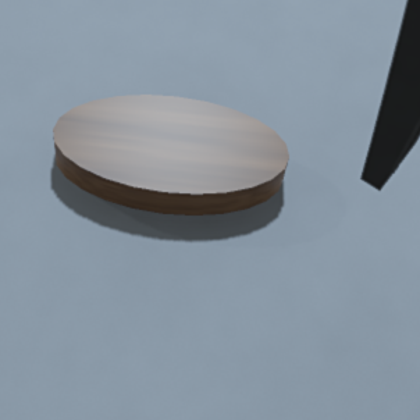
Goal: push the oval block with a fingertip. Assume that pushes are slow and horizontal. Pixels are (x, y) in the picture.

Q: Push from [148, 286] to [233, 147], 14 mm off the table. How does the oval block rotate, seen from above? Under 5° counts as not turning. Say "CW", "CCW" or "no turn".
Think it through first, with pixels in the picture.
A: In the picture, it goes mostly up.
The center of mass is at [169, 154]. Projected to the push's height, it's at [170, 149].
The push's line passes right of the center of mass.
Pushing up, right of the center of mass, turns it counterclockwise.
Answer: CCW
